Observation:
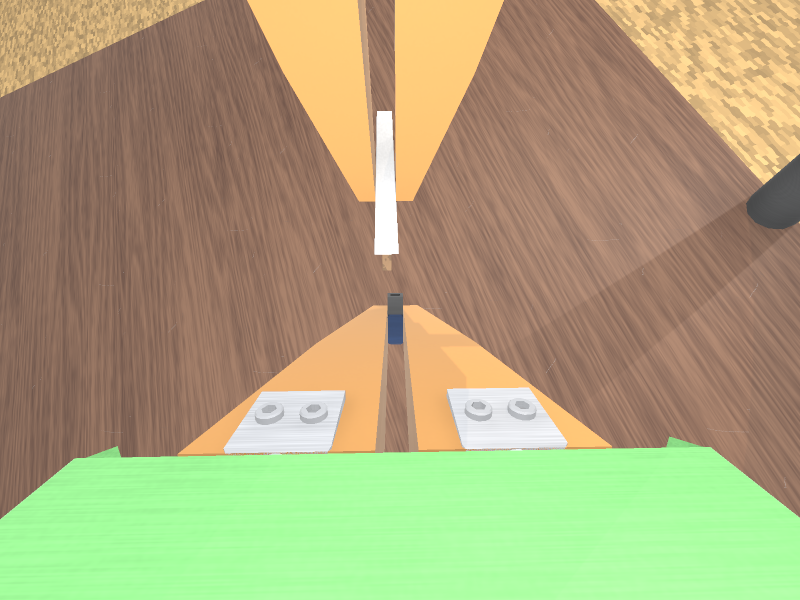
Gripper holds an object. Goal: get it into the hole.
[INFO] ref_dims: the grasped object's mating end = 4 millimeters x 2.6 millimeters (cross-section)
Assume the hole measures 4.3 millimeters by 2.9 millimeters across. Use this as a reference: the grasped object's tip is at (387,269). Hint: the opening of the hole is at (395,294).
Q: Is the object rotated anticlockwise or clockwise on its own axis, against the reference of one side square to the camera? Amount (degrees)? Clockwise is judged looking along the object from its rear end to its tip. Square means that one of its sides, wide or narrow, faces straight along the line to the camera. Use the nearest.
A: Unclear from this view: somewhere between 7° clockwise and 43° anticlockwise. A closer look or another angle would help.

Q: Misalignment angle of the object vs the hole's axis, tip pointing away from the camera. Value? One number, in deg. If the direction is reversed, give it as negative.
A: -3

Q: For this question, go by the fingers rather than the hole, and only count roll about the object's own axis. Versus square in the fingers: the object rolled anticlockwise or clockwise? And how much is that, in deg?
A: Can't tell exactly from this view: probably between 14° clockwise and 37° anticlockwise. I'd look again from closer, or from another side.

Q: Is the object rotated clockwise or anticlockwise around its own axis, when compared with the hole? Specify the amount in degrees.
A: Can't tell exactly from this view: probably between 19° clockwise and 32° anticlockwise. I'd look again from closer, or from another side.
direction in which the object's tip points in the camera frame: [0.01, 0.96, 0.27]
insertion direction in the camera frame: [0.01, 0.95, 0.33]
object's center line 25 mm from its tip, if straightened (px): (385,209)
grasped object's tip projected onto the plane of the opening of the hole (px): (387,296)
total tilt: 3°
